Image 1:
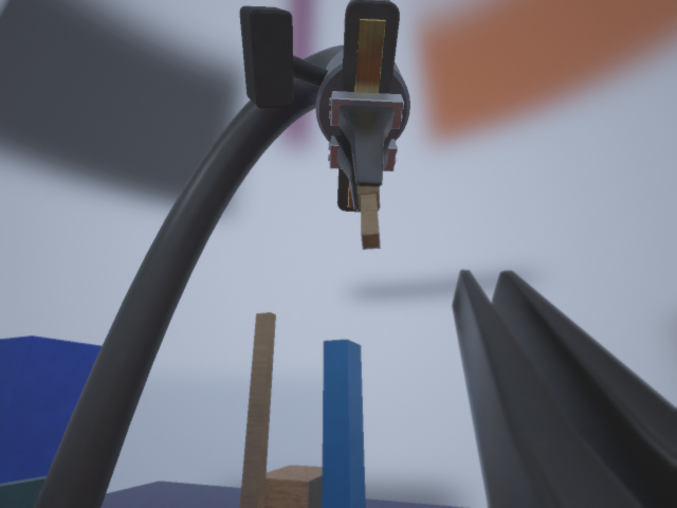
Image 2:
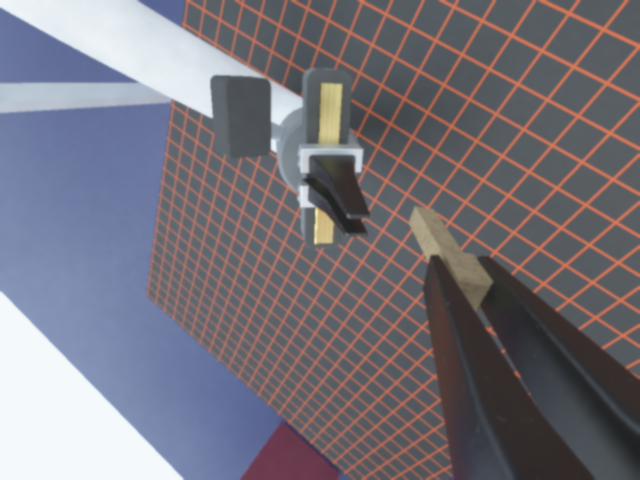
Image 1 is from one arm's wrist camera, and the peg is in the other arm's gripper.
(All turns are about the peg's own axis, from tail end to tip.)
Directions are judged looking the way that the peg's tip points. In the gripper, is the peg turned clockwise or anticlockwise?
Clockwise
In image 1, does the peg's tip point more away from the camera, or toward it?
Toward
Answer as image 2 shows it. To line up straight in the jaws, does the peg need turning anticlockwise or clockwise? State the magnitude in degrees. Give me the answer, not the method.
Anticlockwise, 9°
